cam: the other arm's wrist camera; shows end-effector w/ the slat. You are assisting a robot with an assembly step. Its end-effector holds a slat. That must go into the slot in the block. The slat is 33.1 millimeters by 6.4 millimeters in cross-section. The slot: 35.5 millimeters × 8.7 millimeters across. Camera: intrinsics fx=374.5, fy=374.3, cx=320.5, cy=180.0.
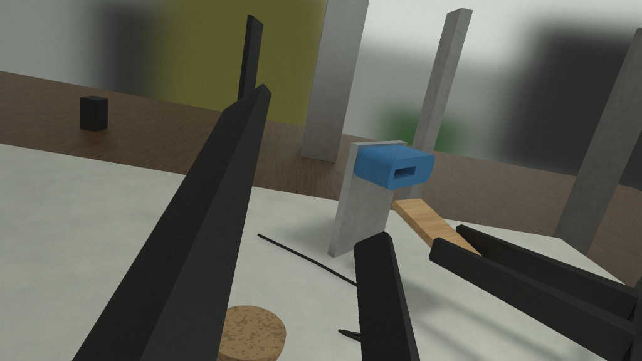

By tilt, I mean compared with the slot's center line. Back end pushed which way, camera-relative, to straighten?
Away from the camera.
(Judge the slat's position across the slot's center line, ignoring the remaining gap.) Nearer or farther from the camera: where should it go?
nearer
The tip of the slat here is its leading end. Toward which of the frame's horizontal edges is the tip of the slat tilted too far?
Toward the top edge
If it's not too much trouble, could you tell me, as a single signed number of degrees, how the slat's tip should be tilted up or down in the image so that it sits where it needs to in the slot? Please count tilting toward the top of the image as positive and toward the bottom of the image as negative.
-19°
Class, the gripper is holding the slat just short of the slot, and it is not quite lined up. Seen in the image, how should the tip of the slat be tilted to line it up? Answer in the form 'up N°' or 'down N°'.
down 19°
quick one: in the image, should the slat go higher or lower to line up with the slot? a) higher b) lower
a
